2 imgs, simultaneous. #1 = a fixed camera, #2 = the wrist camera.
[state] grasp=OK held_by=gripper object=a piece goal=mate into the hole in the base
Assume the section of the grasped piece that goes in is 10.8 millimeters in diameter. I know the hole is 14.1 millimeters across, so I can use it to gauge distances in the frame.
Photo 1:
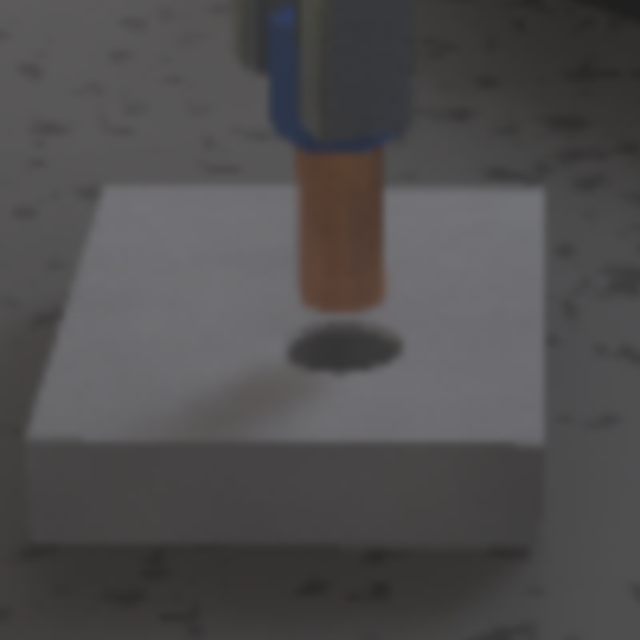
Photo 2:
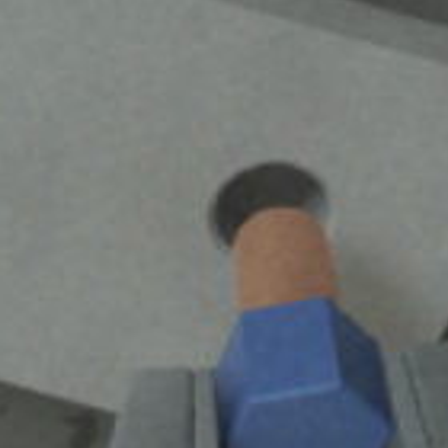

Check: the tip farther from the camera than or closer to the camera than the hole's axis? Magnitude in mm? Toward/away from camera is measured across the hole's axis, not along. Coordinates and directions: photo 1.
0 mm
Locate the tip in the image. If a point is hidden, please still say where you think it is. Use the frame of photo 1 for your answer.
(342, 296)
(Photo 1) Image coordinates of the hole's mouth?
(341, 346)
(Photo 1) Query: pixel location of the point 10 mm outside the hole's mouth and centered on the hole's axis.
(340, 273)
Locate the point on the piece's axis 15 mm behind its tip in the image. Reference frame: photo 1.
(340, 184)
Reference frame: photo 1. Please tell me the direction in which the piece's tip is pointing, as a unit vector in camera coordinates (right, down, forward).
[-0.01, 0.91, 0.40]
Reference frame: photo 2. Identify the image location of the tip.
(280, 245)
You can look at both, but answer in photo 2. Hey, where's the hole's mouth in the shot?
(273, 217)
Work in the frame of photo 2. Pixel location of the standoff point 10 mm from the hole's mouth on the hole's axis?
(279, 260)
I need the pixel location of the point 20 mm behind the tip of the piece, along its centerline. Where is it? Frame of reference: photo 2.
(293, 344)
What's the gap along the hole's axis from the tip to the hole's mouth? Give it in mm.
7 mm
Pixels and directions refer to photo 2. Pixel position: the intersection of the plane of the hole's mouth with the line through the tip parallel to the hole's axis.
(276, 216)
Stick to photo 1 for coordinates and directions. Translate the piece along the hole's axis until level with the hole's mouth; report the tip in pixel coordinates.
(343, 347)
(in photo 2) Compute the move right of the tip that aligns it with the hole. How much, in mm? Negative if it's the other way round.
0
